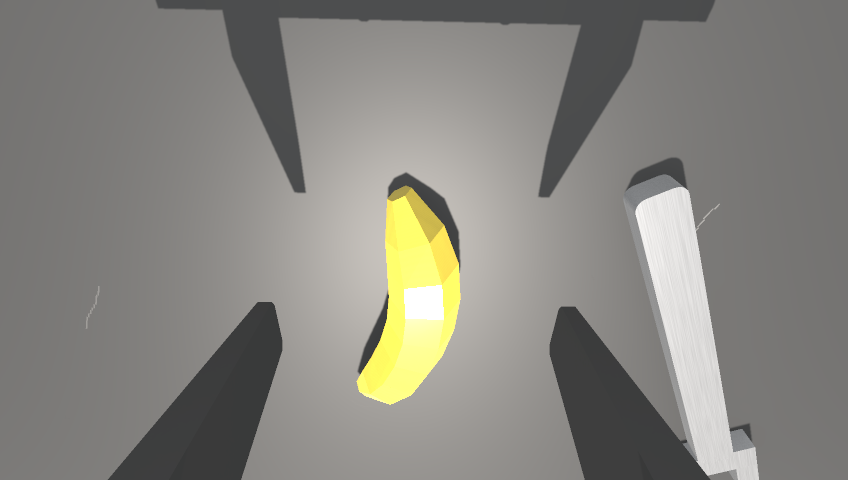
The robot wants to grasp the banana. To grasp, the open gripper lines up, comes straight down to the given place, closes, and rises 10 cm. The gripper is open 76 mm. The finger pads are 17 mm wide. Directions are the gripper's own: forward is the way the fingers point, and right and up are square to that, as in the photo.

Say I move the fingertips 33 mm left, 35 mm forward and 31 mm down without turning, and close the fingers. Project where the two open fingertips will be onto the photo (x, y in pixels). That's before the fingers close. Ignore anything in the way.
(233, 317) and (430, 320)

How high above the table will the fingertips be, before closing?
9 mm

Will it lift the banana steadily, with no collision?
No.
